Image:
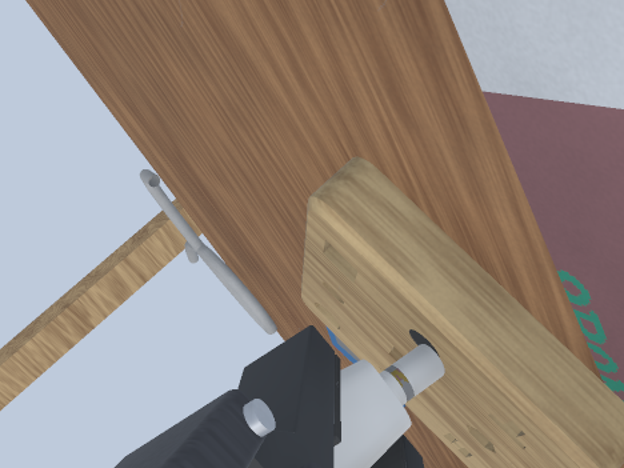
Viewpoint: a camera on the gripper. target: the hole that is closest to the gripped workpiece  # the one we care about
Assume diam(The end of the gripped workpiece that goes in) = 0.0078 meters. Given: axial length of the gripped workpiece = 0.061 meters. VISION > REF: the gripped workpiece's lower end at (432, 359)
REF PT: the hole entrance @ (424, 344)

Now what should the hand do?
Tilt the gripped workpiece's back end 9° to the right and 6° further from the camera, pivoting on its tip. Move the gripped workpiece 3.3 mm to the left and 0.6 mm nearer to the camera. Then guide it straight in.

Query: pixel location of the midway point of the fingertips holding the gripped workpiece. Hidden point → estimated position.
(335, 414)

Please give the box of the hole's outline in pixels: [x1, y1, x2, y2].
[409, 330, 438, 358]

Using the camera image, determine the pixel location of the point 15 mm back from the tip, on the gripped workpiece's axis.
(374, 401)

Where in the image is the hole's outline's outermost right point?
(438, 358)

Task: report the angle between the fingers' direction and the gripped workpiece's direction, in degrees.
60

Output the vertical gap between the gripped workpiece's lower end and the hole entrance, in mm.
0.8

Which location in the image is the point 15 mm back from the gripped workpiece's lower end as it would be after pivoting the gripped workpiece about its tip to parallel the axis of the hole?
(381, 411)

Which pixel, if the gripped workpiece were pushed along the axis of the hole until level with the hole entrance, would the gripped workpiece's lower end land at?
(435, 356)

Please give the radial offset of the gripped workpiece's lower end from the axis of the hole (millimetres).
3.4
